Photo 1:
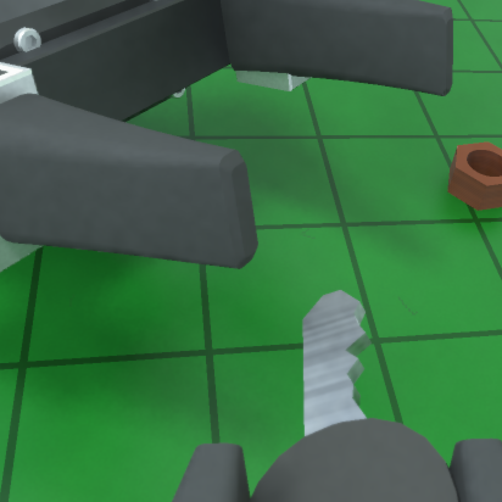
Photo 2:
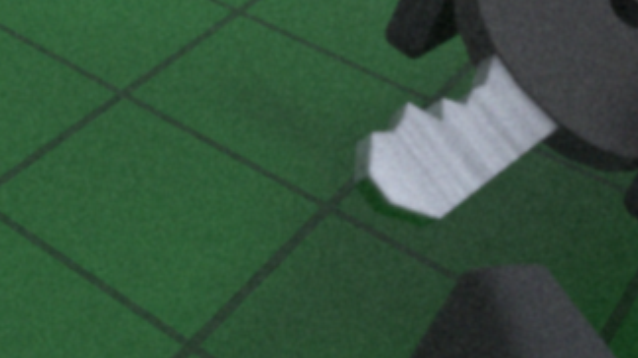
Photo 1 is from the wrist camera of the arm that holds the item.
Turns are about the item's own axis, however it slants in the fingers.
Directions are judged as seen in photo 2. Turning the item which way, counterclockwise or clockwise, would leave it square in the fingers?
counterclockwise
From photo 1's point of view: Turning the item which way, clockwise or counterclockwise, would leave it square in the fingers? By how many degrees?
clockwise, 23°
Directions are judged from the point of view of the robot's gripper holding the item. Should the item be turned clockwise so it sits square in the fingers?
yes
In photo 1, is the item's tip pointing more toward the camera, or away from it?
away
